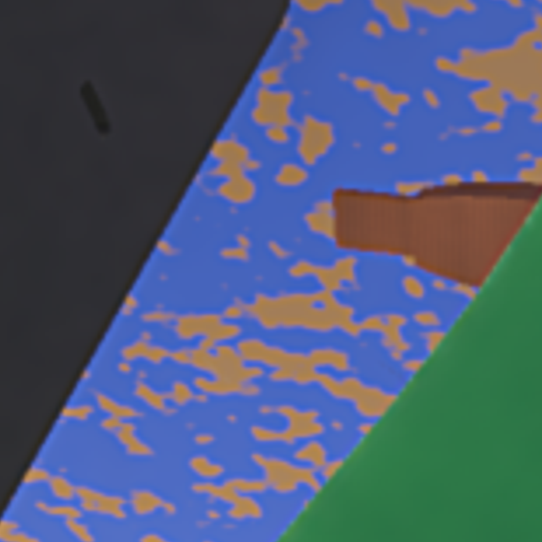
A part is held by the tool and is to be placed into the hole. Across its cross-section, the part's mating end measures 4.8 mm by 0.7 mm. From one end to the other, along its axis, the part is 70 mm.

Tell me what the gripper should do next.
Tilt the part's tail end 7° toward the top of the picture and 6° away from the viewer, pivoting on its tip. Roll it 21° anticlockwise, as seen from its tail end. Move the part 8 mm toward the top of the picture. Then push it straight in.
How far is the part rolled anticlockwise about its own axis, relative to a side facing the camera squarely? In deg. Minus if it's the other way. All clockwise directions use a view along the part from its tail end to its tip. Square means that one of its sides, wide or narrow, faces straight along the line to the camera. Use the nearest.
+33
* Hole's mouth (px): (95, 109)
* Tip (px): (336, 217)
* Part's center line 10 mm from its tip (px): (464, 232)
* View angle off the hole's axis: 58°
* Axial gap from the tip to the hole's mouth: 19 mm
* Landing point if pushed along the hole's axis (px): (80, 223)
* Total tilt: 9°
